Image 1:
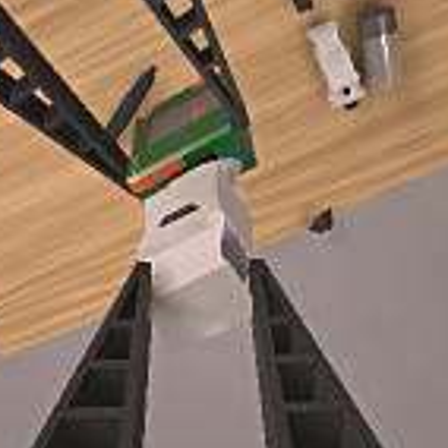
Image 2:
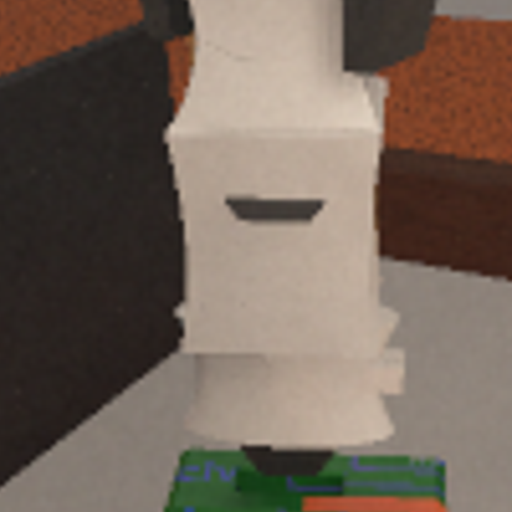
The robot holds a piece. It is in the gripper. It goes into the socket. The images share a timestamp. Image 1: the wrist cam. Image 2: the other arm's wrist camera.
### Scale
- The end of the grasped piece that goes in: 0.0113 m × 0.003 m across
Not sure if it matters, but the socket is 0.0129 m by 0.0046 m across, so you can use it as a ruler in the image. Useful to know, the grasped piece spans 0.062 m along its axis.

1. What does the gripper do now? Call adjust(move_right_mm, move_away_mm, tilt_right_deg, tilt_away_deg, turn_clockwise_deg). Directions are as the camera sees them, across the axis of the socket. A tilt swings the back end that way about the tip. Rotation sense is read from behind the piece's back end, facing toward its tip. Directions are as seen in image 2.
adjust(0.0, -0.2, 0, 0, 0)
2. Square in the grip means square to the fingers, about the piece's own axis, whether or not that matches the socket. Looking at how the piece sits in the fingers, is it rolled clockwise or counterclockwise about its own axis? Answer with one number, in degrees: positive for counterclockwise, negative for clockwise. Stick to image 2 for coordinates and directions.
29
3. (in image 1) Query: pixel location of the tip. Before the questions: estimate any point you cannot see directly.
[198, 173]
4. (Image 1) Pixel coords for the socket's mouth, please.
[197, 170]
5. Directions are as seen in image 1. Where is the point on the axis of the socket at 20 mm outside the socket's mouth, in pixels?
[198, 204]
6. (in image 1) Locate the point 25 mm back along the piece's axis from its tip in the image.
[199, 217]
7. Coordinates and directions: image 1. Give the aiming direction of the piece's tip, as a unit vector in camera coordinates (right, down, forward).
[-0.02, -0.43, 0.90]
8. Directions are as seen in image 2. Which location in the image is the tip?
[289, 471]
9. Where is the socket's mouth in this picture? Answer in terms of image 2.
[289, 481]
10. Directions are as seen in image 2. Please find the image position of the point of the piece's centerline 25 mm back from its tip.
[286, 289]
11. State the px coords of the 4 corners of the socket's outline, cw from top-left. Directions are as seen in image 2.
[239, 468], [342, 472], [340, 494], [235, 490]
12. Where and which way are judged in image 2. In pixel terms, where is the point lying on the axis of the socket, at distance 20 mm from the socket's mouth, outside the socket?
[286, 339]
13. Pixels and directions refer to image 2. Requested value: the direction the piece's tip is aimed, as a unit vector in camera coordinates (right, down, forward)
[0.01, 0.85, 0.53]
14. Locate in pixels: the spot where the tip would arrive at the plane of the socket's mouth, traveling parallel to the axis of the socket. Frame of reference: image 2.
[289, 480]
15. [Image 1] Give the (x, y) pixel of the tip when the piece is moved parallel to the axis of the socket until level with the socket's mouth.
[198, 171]
